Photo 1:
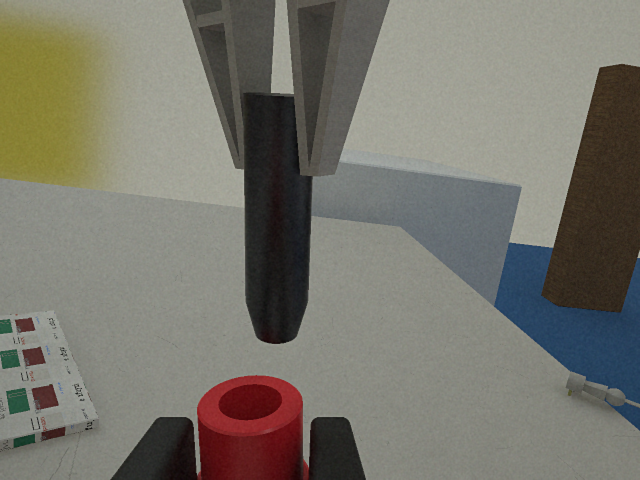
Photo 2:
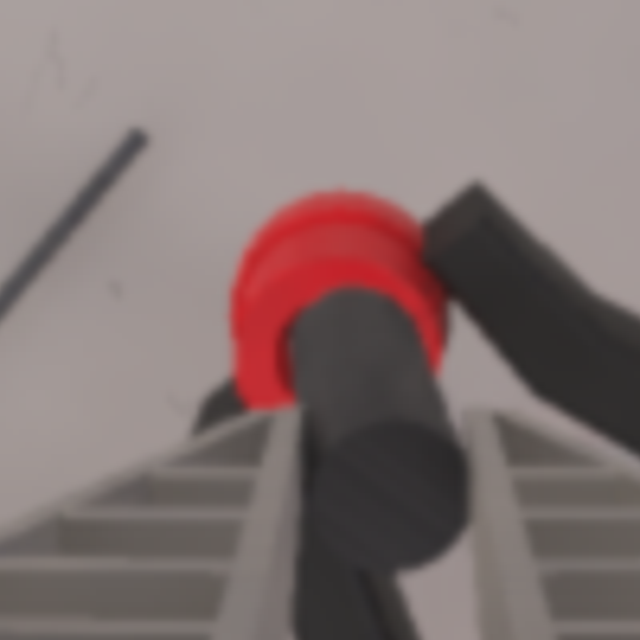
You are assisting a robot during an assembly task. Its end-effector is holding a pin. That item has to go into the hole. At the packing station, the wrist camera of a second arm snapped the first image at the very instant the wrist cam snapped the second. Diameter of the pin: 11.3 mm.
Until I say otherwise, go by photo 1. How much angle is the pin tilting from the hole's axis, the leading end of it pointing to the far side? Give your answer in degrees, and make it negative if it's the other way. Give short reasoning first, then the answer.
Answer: If it were straight, the pin would be seen about 65° from end-on
It's seen about 60° from end-on
Its tail end leans 65 - 60 = 5° to the near side, so its leading end points to the far side
So: 5
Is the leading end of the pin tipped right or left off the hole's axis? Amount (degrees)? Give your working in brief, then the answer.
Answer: Leading end at [276, 332]
30 mm back along its center line: [278, 172]
If it were straight, that would be at [273, 169]
The difference has a component of 4.7 px right
At about 5.99 px/mm, that's 4.7 / 5.99 = 0.8 mm
Its tail end leans asin(0.8 / 30) = 2° that way, so its leading end points left
So: 2° left
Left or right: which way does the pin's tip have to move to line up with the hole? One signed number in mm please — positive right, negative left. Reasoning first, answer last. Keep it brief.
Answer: Leading end at [276, 332], hole at [250, 401]
Gap along the axis ≈ 12.0 mm
Pushed straight in, it lands at [277, 390]
Its miss has a component of 27.4 px right
Scale that way ≈ 5.39 px/mm
Offset = 27.4 / 5.39 = 5.1 mm
So: -5.1
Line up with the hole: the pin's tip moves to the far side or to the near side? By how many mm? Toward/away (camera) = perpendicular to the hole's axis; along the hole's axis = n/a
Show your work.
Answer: Photo 1: leading end at [276, 332], hole at [250, 401]
Photo 2: leading end at [349, 328], hole at [336, 357]
Let g be the gap along the axis, d the offset away from photo 1's camera, and s the offset to the right in photo 1
s ≈ 5.1 mm
In photo 1 it looks 11.6 mm out along the axis: 0.85 g + 0.53 d - 0.02 s = 11.6
In photo 2 it looks 0.9 mm across the axis (right is positive): -0.79 d + 0.62 s = 0.9
Solving: g = 12.0 mm, d = 2.9 mm
So: 2.9 mm to the near side
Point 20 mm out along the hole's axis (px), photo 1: [247, 298]
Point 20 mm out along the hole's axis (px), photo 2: [331, 417]
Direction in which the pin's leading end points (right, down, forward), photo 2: [-0.08, -0.22, 0.97]
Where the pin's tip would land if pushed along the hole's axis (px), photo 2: [351, 298]
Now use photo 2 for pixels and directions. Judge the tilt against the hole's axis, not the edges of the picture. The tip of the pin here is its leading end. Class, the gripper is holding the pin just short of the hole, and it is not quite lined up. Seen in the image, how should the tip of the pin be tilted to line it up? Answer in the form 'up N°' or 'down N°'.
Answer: down 2°
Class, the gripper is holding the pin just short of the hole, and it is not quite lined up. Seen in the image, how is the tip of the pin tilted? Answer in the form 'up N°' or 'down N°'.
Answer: up 2°
